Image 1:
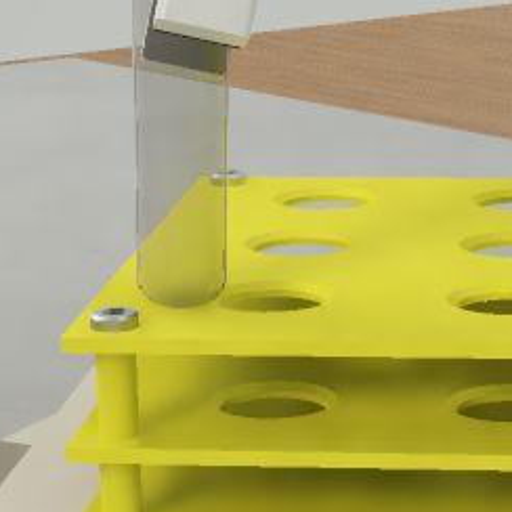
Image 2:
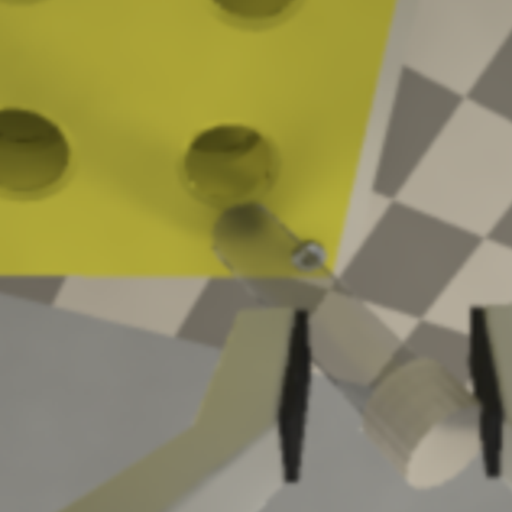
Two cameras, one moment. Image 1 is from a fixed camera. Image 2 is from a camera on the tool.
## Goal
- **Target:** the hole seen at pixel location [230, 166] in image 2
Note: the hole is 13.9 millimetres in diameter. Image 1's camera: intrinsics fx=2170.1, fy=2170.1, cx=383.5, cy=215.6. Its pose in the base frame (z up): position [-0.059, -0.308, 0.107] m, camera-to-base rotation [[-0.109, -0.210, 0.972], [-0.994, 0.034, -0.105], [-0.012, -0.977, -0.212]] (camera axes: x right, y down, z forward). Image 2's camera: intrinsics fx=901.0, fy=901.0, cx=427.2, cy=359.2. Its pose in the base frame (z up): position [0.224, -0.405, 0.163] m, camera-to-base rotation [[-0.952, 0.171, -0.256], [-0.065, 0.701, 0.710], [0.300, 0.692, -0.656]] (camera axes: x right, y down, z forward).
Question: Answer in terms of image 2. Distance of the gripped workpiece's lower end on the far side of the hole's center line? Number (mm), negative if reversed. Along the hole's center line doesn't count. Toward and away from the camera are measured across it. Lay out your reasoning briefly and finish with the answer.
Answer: Image 2: tip at (240, 230), hole at (230, 166)
Image 1: tip at (181, 285), hole at (271, 295)
Let g be the gap along the axis, d the offset away from image 2's camera, and s the offset to the right in image 2
s ≈ -1.2 mm
In image 2 it looks 10.5 mm out along the axis: 0.55 g + 0.83 d + 0.01 s = 10.5
In image 1 it looks 1.6 mm out along the axis: 0.97 g - 0.05 d - 0.24 s = 1.6
Solving: g = 1.9 mm, d = 11.4 mm
=> +11.4

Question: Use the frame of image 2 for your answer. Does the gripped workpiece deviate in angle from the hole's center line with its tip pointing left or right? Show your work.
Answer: Tip at (240, 230)
50 mm back along its center line: (418, 414)
If it were straight, that would be at (302, 459)
The difference has a component of 124.2 px right
At about 7.48 px/mm, that's 124.2 / 7.48 = 16.6 mm
Its rear end leans asin(16.6 / 50) = 19° that way, so its tip points left
=> Left

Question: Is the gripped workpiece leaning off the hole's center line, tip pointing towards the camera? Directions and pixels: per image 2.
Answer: Yes
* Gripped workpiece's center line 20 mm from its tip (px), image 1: (181, 150)
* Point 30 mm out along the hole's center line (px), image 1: (266, 64)
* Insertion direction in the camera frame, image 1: [0.01, 0.98, 0.21]
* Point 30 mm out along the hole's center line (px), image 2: (264, 286)
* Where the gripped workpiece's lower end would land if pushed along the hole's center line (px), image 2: (238, 223)
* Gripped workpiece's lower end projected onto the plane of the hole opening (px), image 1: (182, 299)

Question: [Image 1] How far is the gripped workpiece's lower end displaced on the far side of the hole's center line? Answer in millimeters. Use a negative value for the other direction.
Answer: -0.7
